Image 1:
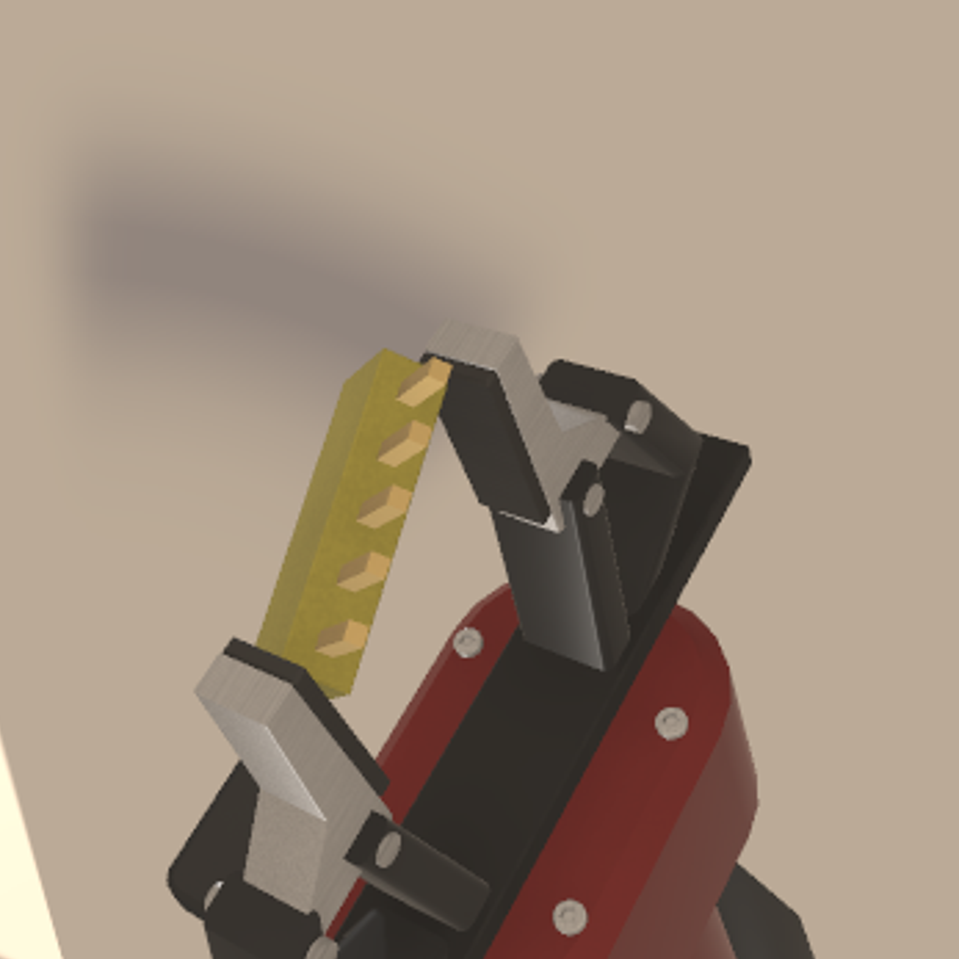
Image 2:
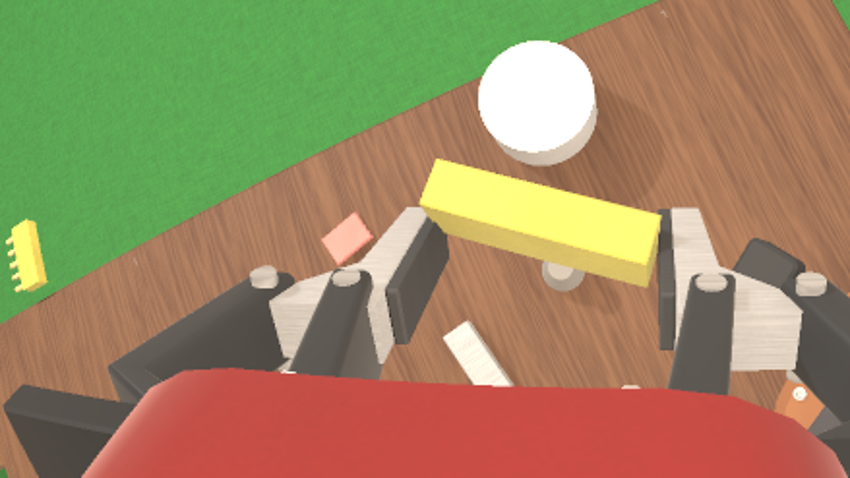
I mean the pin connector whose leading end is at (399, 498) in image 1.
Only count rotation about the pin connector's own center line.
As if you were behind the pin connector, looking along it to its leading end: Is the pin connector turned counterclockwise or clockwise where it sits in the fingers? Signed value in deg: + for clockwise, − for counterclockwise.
15

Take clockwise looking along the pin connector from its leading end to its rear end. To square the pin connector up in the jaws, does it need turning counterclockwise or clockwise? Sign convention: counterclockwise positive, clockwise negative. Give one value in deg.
-15

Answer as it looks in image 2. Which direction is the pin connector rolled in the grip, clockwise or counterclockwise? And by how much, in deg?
clockwise, 15 degrees

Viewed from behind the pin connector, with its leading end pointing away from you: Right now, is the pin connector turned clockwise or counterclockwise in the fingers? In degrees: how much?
clockwise, 15 degrees

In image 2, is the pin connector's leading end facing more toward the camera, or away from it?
away
